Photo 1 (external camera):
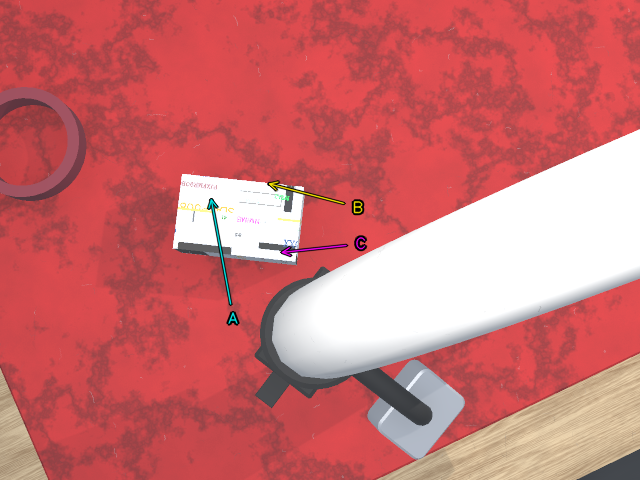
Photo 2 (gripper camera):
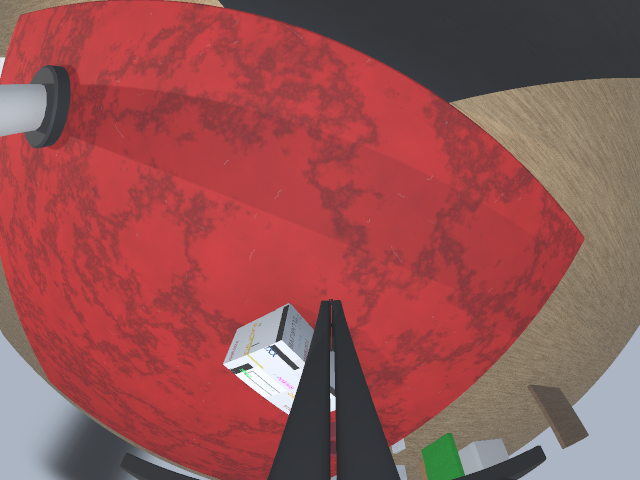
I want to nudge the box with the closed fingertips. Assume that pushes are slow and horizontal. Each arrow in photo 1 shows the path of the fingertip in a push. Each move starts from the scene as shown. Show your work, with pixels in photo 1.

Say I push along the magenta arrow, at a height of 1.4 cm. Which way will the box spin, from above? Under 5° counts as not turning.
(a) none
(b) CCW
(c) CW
Center of mass: (240, 220)
Path: (346, 245) to (282, 252)
Looking along the push, its line passes 3.0 cm left of the center of mass.
Pushing on the left turns it clockwise.
Answer: c

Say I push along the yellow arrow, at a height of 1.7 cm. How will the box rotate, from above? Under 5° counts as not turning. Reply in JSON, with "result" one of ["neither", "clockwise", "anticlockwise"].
Center of mass: (240, 220)
Path: (343, 203) to (269, 183)
Looking along the push, its line passes 3.7 cm right of the center of mass.
Pushing on the right turns it counterclockwise.
Answer: {"result": "anticlockwise"}
